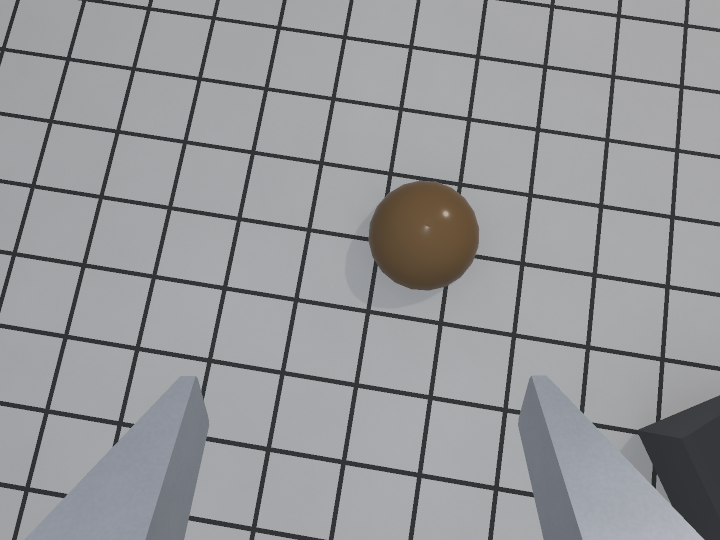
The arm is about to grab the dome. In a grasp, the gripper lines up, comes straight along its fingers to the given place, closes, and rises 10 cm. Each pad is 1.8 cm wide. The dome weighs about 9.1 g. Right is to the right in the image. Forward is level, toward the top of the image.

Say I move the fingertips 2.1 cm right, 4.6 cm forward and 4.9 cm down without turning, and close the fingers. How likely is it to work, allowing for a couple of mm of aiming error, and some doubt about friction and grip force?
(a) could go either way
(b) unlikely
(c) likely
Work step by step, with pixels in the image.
Open fingertips: [312, 249] and [539, 249]
Their height above the table: 1.5 cm
Way in: clear.
The fingers overlap it by 0.4 cm from their tips.
They meet a corner or a slope.
That's too steep for friction to hold.
Answer: b
